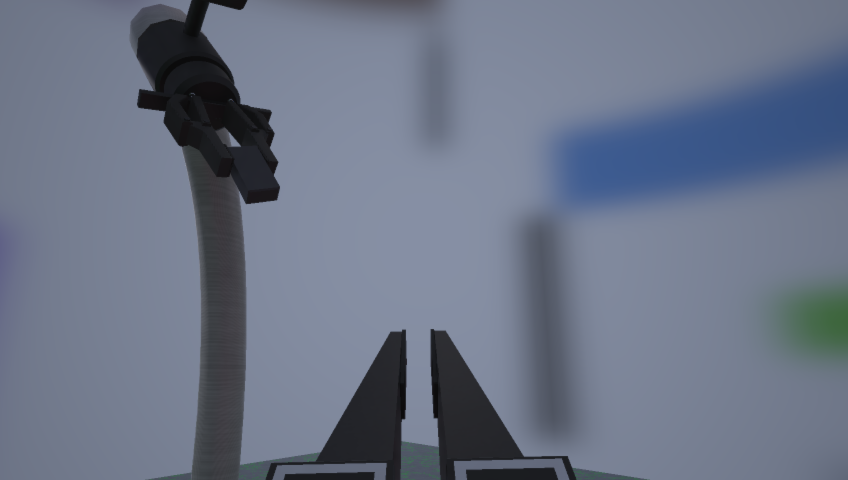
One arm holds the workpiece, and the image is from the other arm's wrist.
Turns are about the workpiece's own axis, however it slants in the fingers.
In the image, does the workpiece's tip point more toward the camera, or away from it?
toward
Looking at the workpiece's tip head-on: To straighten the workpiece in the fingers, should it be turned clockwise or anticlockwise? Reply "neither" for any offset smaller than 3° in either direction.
clockwise
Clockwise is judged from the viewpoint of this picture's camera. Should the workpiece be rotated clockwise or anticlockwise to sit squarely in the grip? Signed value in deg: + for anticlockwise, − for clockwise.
-10
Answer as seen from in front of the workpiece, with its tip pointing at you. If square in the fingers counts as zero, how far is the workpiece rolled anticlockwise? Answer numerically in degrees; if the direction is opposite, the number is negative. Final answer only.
10
